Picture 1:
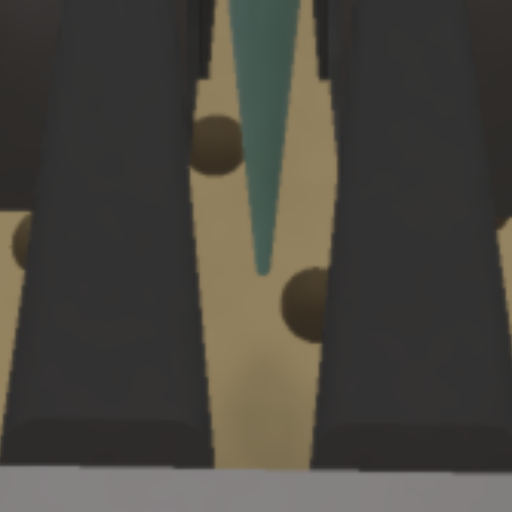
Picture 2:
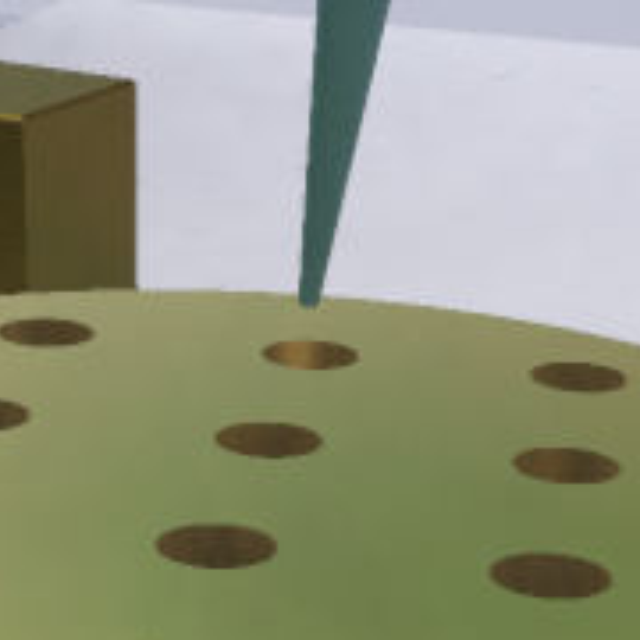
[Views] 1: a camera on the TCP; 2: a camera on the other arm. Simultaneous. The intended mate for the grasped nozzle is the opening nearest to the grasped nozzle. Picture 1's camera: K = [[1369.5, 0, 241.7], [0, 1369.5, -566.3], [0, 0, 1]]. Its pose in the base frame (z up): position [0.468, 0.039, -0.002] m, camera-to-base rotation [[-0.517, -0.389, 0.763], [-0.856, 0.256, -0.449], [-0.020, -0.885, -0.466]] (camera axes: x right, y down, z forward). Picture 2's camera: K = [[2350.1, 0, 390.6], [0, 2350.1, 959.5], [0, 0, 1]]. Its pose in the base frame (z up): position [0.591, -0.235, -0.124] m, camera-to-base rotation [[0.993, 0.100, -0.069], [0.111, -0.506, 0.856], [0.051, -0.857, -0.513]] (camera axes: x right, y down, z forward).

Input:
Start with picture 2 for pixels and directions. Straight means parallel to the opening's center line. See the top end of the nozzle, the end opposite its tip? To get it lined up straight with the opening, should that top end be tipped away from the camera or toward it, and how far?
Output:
Away from the camera, 6 degrees.
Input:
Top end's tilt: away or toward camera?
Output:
toward
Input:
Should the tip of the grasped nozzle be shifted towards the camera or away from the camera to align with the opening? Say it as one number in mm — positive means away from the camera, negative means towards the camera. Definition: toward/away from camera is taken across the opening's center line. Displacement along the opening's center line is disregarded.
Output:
-6.7
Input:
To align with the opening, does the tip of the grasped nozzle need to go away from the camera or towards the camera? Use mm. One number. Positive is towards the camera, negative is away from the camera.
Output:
6.7
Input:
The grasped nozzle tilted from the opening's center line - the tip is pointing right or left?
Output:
left
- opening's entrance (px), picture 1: (317, 304)
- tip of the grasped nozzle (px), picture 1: (263, 269)
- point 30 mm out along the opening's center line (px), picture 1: (318, 165)
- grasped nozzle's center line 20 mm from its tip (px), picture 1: (263, 151)
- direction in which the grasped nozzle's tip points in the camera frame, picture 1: [0.00, 0.95, 0.32]
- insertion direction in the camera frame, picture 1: [0.02, 0.88, 0.47]
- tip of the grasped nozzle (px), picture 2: (308, 303)
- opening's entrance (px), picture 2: (268, 439)
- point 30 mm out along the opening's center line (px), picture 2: (277, 104)
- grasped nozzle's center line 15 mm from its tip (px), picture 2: (332, 144)
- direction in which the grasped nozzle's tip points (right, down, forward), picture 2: [-0.16, 0.79, 0.60]
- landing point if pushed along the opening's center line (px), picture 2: (304, 418)
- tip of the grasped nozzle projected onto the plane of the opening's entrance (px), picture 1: (264, 318)
